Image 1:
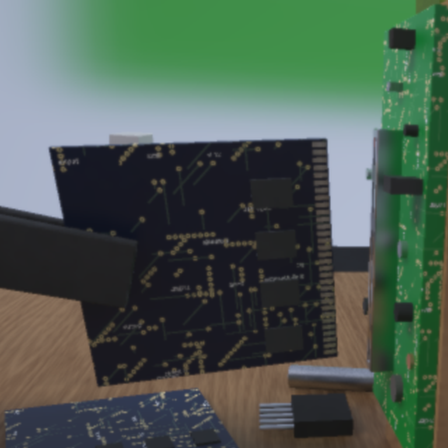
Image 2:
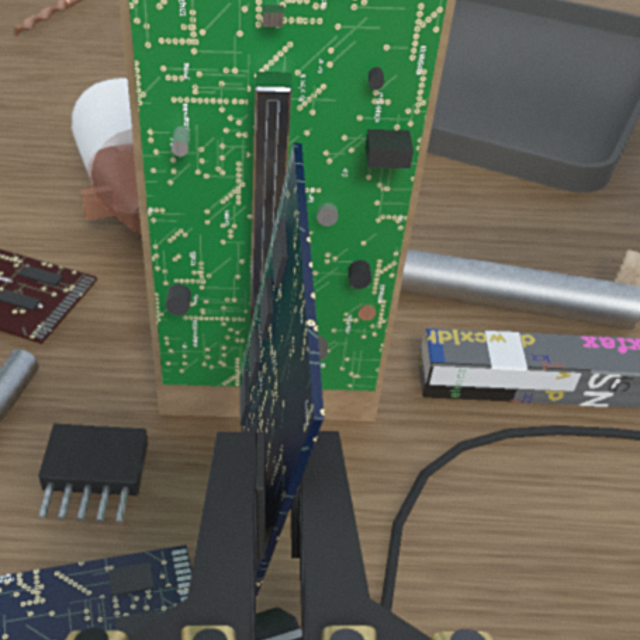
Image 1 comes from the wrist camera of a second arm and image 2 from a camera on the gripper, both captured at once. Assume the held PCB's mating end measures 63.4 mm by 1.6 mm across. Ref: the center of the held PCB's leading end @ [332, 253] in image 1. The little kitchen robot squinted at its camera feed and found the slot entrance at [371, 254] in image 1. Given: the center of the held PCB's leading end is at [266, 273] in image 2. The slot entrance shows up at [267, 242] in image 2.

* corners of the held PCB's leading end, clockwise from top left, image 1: [326, 141], [327, 143], [337, 353], [336, 351]
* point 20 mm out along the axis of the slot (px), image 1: [299, 253]
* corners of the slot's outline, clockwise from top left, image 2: [268, 105], [277, 106], [267, 348], [259, 347]
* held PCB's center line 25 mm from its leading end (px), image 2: [270, 359]
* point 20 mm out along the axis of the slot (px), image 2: [266, 299]
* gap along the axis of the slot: 10.9 mm
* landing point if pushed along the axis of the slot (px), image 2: [267, 242]
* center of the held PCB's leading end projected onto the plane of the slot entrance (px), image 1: [371, 254]
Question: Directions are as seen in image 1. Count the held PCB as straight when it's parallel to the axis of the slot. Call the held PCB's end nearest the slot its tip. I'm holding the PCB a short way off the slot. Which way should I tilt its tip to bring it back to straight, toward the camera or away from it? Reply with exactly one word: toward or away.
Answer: toward
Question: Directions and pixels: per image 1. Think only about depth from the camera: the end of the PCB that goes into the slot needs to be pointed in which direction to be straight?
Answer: Toward the camera
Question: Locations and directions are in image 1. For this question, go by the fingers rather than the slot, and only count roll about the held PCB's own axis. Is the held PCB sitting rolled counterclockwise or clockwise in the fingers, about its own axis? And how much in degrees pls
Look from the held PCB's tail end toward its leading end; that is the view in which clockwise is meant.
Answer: clockwise, 10.9°
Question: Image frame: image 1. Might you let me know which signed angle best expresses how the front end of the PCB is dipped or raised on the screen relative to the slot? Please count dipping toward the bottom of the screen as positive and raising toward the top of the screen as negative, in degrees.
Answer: -5.4°
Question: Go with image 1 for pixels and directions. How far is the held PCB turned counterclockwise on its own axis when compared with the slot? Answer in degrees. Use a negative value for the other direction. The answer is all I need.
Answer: -8.3
